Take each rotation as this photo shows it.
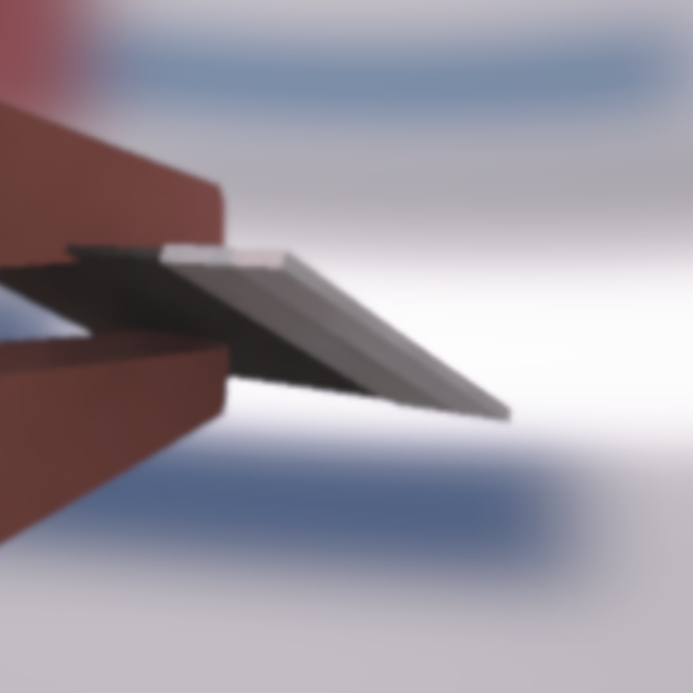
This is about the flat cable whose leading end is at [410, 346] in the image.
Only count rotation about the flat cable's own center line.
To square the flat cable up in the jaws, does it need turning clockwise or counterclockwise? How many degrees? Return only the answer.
Counterclockwise, 29°
